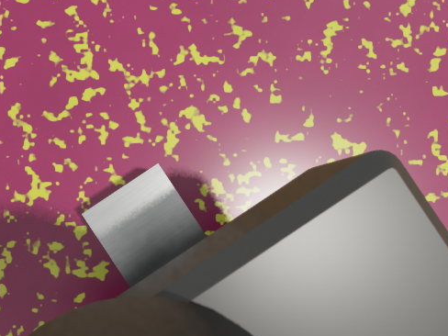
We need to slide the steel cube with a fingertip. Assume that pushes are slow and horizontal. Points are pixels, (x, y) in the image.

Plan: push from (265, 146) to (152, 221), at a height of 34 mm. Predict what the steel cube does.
It slides along with almost no turn.
